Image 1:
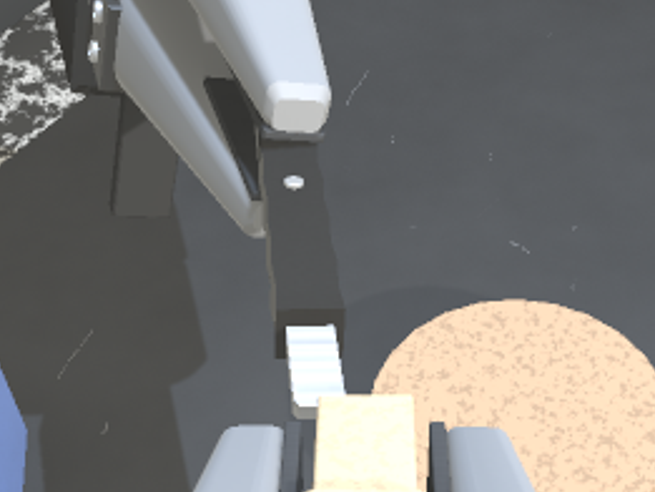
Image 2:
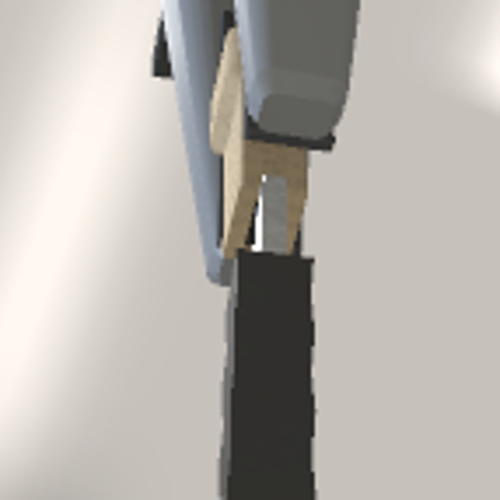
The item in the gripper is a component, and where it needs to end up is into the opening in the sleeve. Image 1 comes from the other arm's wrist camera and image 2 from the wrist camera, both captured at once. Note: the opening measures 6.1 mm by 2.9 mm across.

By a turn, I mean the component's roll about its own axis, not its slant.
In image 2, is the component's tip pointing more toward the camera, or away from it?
away
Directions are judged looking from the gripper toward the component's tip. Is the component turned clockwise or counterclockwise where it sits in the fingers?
clockwise
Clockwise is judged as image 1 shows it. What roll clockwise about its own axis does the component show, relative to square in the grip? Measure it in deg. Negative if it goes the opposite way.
-9
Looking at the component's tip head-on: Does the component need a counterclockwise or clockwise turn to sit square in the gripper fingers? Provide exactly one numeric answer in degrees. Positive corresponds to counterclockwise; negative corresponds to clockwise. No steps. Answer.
-9
